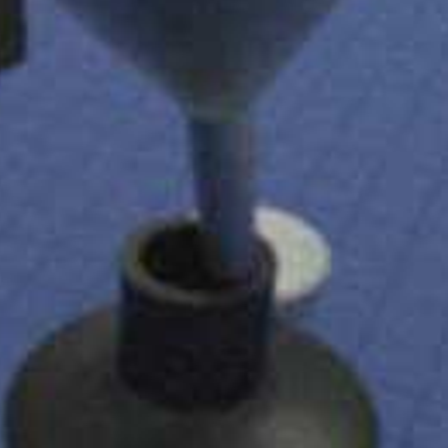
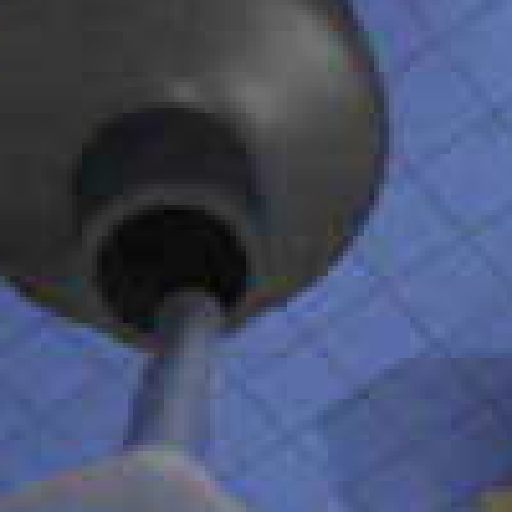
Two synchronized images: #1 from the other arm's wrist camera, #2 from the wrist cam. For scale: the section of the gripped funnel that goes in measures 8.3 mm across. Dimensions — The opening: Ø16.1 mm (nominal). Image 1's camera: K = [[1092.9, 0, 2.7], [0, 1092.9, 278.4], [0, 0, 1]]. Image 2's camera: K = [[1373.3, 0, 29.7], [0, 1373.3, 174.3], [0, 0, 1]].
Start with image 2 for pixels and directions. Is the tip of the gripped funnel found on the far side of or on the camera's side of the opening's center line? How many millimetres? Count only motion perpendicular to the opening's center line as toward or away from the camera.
5 mm to the far side
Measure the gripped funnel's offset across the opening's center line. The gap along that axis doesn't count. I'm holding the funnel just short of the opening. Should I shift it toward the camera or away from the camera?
I should shift it toward the camera.
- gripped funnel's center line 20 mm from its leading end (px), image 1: [221, 136]
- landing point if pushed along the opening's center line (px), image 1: [229, 271]
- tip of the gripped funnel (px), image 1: [230, 262]
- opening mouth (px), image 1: [198, 257]
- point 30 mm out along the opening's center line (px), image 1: [212, 46]
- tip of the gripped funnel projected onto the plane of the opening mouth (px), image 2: [191, 308]
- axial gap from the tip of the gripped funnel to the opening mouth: 1 mm
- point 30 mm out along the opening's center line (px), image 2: [187, 460]
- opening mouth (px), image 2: [171, 271]
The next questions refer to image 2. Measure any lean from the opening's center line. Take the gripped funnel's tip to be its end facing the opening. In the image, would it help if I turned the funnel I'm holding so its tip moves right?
No
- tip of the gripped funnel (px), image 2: [191, 316]
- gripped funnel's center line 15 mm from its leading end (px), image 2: [173, 408]
